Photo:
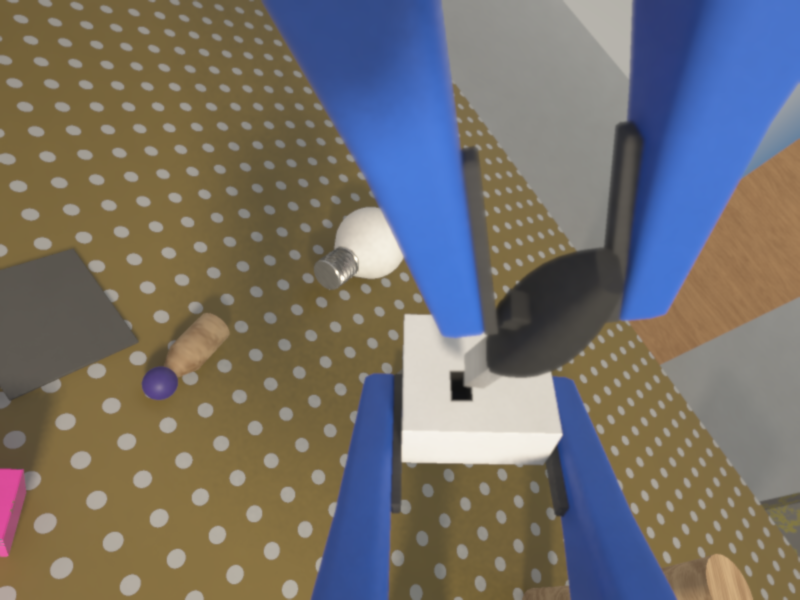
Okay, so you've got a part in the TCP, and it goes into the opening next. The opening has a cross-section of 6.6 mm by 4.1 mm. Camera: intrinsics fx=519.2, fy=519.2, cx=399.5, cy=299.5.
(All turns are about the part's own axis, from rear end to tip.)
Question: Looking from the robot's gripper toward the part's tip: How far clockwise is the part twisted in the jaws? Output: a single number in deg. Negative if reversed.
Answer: 5
